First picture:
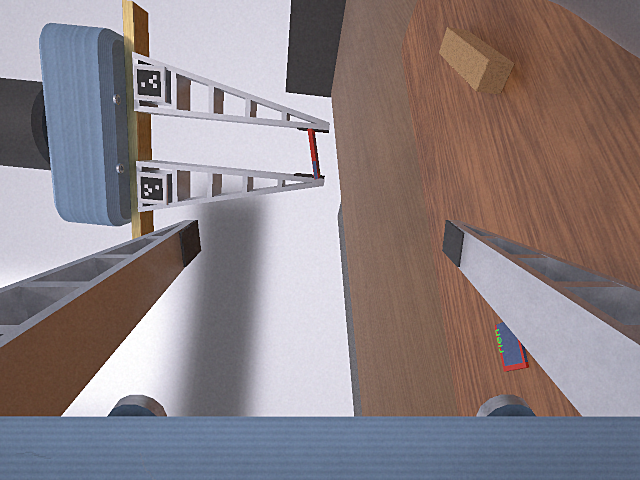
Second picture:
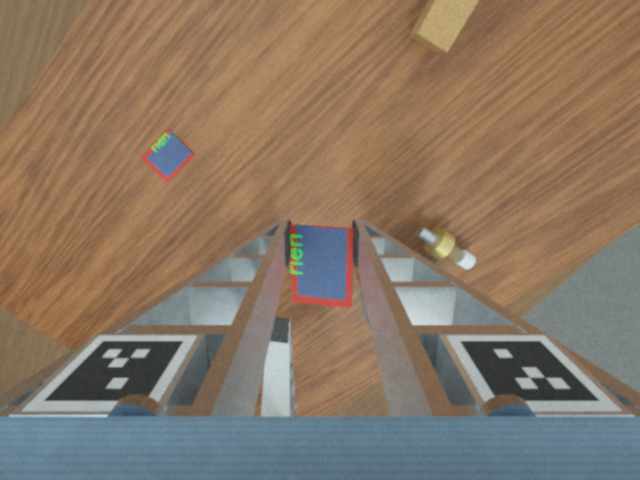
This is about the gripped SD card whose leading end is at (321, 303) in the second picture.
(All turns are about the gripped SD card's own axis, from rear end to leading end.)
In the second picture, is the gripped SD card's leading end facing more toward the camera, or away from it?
Away

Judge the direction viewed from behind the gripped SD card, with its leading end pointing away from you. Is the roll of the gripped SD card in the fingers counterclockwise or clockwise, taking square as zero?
Clockwise

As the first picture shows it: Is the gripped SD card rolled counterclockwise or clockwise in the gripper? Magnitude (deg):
Counterclockwise, 13 degrees

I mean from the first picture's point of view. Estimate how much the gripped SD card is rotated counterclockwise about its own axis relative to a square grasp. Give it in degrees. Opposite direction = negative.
+13

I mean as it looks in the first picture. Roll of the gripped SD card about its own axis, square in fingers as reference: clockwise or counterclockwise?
Counterclockwise
